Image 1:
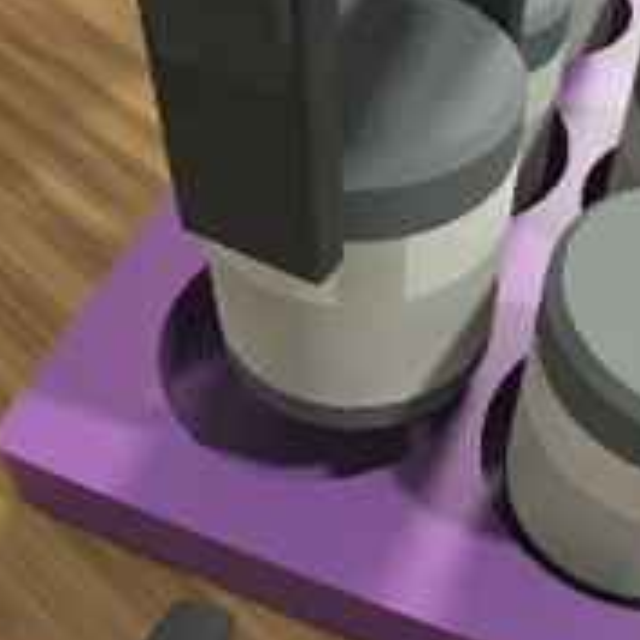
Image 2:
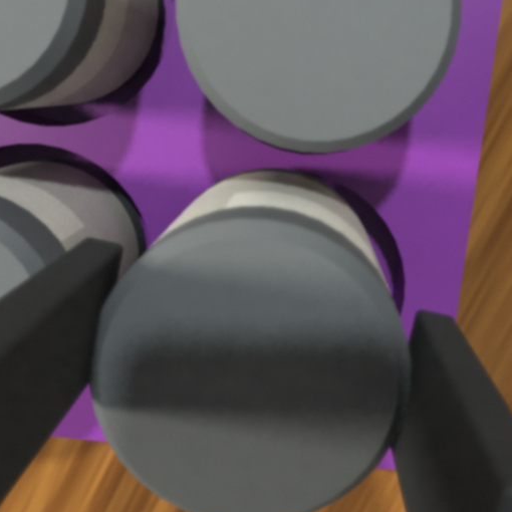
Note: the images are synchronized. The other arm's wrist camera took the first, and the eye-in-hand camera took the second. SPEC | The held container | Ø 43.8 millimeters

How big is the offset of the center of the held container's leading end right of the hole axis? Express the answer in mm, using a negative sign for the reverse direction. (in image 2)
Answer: -4.2
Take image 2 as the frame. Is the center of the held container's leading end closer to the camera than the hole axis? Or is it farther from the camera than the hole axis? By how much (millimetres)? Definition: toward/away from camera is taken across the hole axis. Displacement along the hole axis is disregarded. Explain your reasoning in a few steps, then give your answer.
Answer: Image 2: leading end at (271, 264), hole at (287, 287)
Image 1: leading end at (357, 323), hole at (315, 342)
Let g be the gap along the axis, d the offset away from image 2's camera, and s the offset to the right in image 2
s ≈ -4.2 mm
In image 2 it looks -4.6 mm out along the axis: 0.32 g + 0.95 d + 0.04 s = -4.6
In image 1 it looks 2.5 mm out along the axis: 0.61 g + 0.4 d - 0.69 s = 2.5
Solving: g = 3.1 mm, d = -5.7 mm
Answer: 5.7 mm closer
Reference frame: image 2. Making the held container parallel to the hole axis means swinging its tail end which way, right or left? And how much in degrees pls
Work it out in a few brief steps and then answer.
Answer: Leading end at (271, 264)
50 mm back along its center line: (251, 370)
If it were straight, that would be at (251, 370)
The difference has a component of 0.0 px right
At about 7.22 px/mm, that's 0.0 / 7.22 = 0.0 mm
Its tail end leans asin(0.0 / 50) = 0° that way
Answer: 0°
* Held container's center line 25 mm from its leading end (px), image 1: (355, 217)
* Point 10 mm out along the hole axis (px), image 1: (312, 304)
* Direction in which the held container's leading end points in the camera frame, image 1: [-0.02, 0.52, 0.85]
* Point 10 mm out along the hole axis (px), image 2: (286, 303)
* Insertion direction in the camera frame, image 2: [-0.01, -0.12, 0.99]
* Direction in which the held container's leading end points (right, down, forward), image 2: [-0.01, -0.12, 0.99]
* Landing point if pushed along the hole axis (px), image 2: (272, 260)
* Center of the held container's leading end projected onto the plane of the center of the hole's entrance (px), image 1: (357, 335)
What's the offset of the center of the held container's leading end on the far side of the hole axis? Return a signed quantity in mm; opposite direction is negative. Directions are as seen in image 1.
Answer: +1.1
